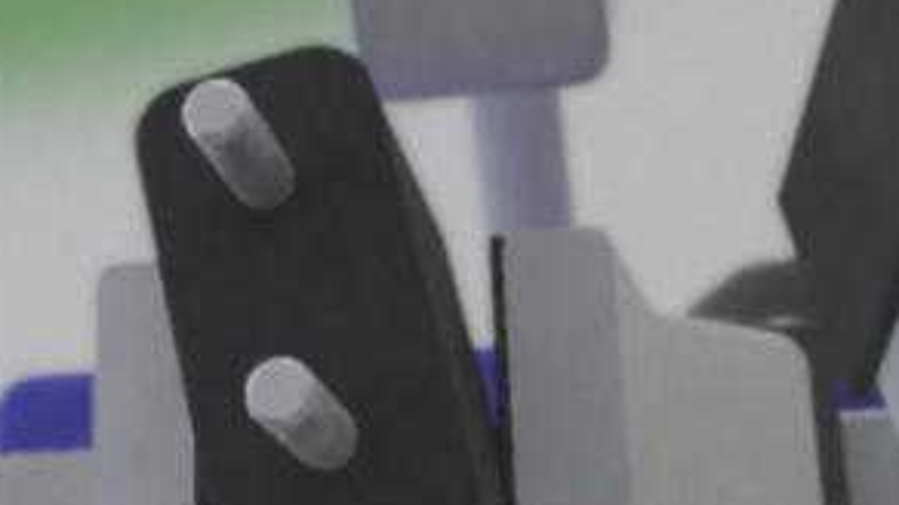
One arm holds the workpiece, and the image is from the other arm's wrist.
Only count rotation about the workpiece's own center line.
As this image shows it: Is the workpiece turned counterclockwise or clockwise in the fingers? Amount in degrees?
Counterclockwise, 12°
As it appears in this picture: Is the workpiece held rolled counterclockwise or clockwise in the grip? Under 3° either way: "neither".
Counterclockwise
